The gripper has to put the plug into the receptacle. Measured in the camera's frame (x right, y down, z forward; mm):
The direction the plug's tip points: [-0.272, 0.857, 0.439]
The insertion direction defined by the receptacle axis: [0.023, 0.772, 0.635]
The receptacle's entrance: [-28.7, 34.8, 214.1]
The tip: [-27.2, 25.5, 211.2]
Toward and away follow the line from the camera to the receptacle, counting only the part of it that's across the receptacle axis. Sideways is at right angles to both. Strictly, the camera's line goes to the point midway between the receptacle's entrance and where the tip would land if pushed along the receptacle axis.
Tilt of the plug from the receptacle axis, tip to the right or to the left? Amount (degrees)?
left, 19.3 degrees
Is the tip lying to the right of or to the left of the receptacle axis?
right
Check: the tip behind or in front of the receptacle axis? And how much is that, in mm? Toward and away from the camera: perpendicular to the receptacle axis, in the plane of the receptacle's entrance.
behind, 3.2 mm
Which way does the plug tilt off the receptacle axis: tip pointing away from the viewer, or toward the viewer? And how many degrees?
toward, 8.4 degrees
